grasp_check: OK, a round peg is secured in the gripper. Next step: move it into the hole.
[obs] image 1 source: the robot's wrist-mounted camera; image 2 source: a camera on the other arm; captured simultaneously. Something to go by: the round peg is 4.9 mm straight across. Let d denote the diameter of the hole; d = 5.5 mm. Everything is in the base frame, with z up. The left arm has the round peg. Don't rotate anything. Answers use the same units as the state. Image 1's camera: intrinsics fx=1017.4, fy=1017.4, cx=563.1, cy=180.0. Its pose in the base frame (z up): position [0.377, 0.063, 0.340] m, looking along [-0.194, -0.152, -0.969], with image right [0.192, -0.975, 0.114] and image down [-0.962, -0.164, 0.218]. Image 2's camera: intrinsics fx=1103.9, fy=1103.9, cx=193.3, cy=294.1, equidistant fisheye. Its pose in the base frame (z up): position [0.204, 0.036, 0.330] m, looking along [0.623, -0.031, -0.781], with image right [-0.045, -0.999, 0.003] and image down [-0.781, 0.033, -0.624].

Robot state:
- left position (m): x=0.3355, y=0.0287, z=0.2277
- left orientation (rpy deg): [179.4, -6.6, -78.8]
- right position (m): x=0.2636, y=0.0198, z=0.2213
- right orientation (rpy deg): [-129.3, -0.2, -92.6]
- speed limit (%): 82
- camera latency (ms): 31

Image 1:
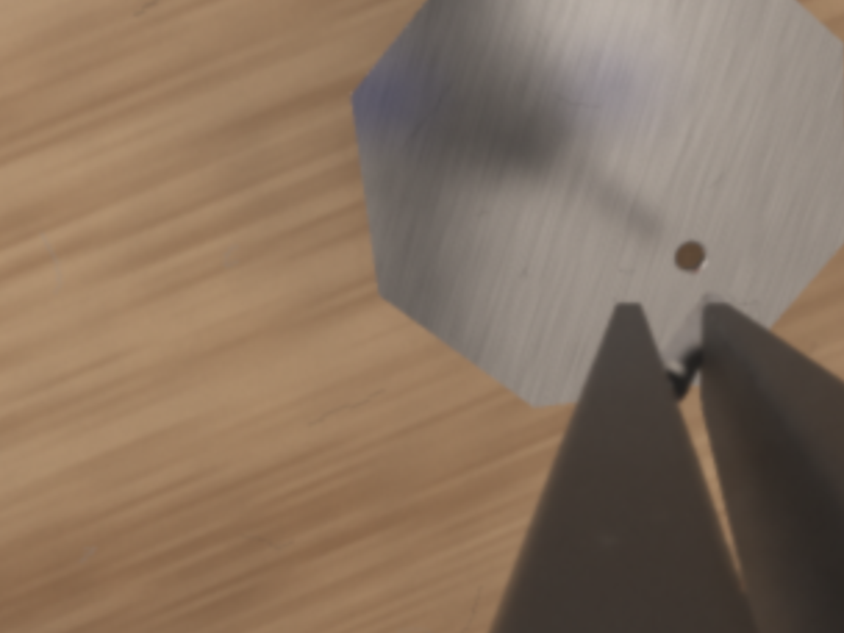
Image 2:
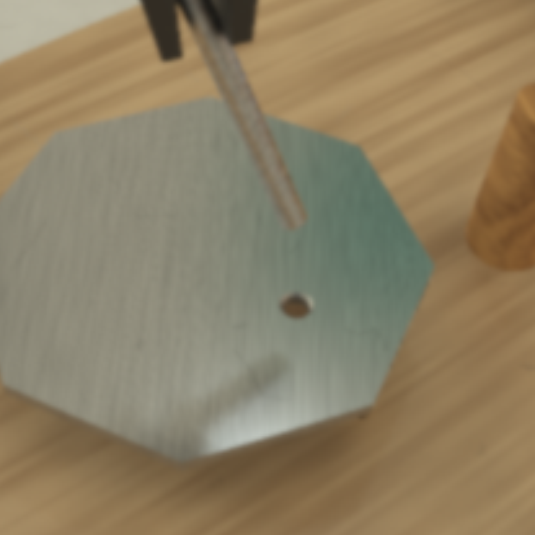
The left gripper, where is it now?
x=0.3355, y=0.0287, z=0.2277
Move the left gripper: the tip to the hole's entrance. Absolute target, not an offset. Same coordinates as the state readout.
x=0.3366, y=0.0265, z=0.2032
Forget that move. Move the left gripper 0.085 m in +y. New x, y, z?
x=0.3355, y=0.1137, z=0.2277
